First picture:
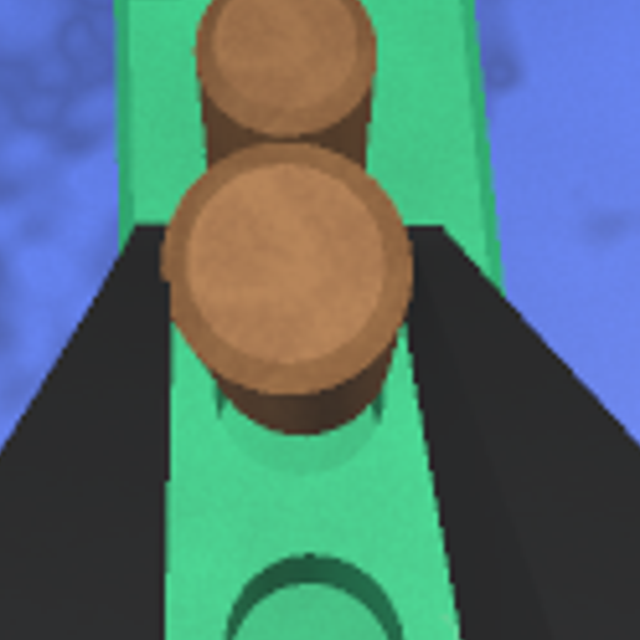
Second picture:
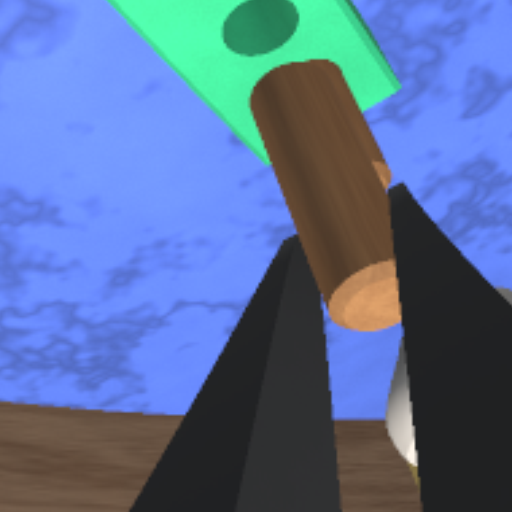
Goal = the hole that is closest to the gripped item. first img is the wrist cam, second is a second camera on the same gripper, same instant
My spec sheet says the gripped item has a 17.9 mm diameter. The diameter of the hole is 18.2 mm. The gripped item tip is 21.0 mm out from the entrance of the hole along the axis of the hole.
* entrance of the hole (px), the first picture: (299, 387)
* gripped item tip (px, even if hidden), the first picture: (300, 342)
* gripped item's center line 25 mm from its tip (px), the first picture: (295, 314)
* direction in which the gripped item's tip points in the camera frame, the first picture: [0.09, 0.34, 0.94]
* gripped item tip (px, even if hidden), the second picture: (288, 90)
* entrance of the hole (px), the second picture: (260, 26)
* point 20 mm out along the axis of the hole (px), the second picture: (287, 87)
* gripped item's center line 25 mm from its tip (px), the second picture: (323, 169)
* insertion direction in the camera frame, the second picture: [-0.30, -0.65, 0.70]
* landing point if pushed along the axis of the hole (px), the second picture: (260, 26)
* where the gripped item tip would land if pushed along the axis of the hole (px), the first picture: (299, 388)

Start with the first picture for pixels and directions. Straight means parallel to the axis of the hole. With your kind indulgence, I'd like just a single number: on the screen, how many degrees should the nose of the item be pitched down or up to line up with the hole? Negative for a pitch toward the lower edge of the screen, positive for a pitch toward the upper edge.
-7.7°

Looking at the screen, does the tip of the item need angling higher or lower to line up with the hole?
Lower

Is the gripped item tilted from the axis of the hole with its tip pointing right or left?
right

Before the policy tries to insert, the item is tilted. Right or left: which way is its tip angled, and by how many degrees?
Right, 1.6 degrees

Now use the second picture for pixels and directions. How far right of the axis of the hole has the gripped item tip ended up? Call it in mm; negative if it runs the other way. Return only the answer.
0.0
